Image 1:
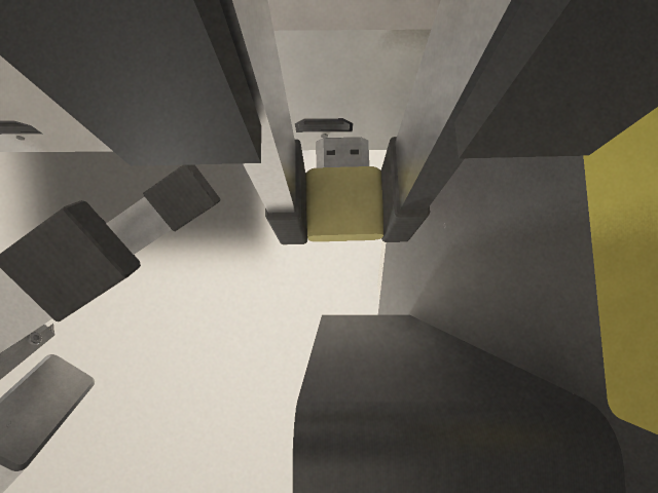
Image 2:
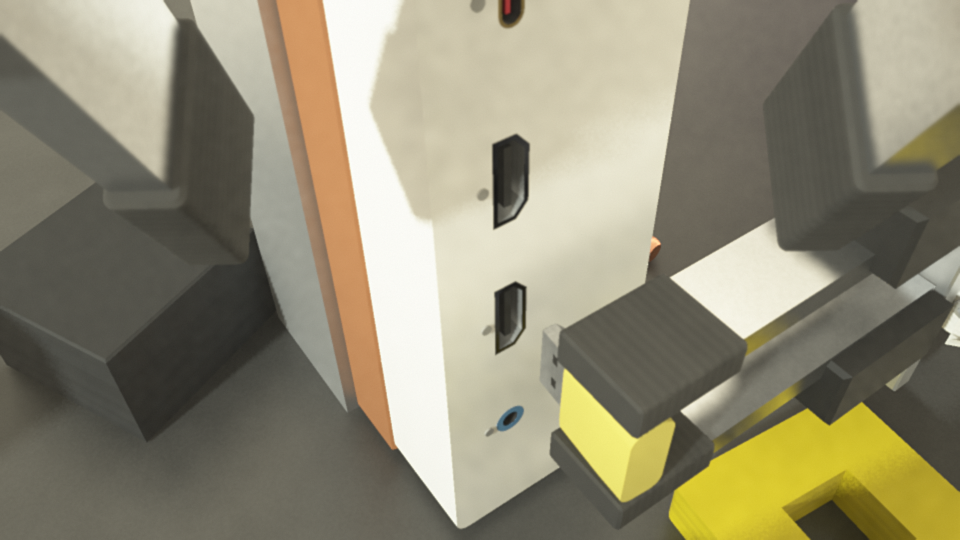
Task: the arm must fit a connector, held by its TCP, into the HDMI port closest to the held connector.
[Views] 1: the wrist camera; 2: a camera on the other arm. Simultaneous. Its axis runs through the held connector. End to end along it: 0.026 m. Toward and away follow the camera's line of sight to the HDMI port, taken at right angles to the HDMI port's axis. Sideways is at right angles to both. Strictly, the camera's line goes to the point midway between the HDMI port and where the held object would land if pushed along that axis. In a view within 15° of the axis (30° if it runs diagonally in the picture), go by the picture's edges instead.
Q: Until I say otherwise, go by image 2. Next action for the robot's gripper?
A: Tilt the connector's tail end 4° right, pivoting on its tip. Shift the connector 0.9 mm left and 6.0 mm to the near side. Then slide it straight in.
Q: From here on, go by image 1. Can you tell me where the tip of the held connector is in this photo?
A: [341, 140]
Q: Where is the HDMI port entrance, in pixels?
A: [323, 125]
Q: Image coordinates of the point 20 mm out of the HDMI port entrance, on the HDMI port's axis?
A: [323, 192]
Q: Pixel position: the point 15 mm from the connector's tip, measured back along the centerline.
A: [343, 194]
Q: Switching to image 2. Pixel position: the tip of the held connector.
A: [551, 349]
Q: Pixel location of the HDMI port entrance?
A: [510, 316]
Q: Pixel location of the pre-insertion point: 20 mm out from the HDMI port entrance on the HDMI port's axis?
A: [585, 391]
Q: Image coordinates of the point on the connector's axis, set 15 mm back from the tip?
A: [602, 411]
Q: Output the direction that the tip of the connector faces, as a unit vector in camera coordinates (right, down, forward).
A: [-0.51, -0.61, 0.60]
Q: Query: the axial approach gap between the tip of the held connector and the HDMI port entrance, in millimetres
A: 6.9
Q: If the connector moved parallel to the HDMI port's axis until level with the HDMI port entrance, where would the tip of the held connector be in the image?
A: [526, 325]
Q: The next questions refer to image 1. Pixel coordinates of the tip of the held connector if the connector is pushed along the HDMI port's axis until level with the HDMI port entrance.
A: [341, 117]
